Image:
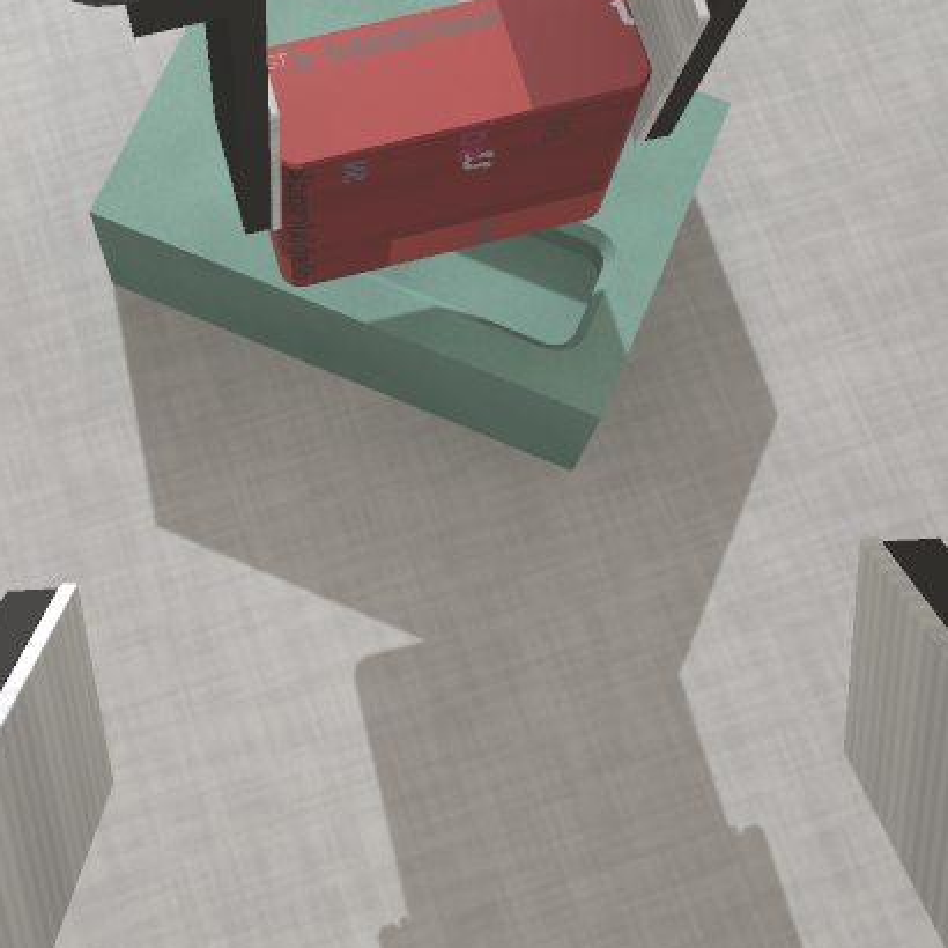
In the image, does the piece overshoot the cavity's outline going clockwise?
No.

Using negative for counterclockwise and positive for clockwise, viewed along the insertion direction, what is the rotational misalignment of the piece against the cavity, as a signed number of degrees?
-38.2°

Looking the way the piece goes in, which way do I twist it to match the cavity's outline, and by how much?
Clockwise, 38.2°

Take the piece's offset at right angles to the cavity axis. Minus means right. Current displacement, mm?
2.8 mm

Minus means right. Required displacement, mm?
-2.8 mm
